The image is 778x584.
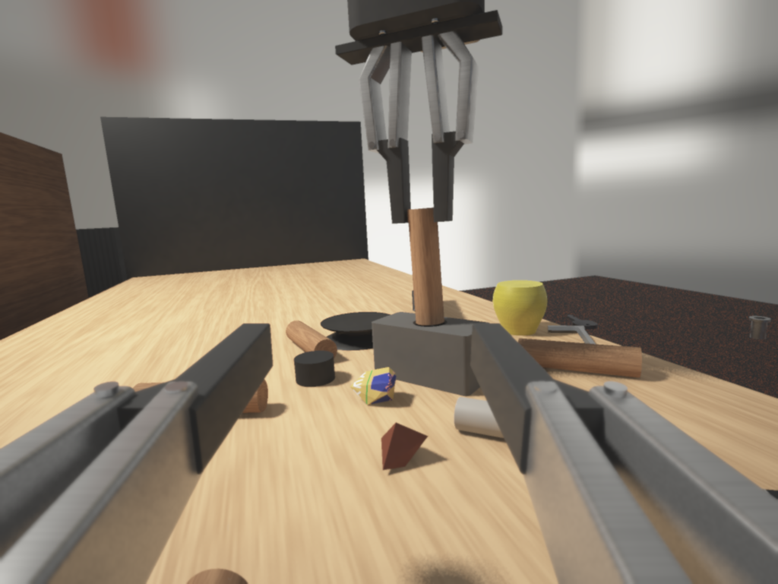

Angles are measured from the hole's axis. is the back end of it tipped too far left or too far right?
left

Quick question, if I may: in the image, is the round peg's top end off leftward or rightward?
It is off 2° leftward.
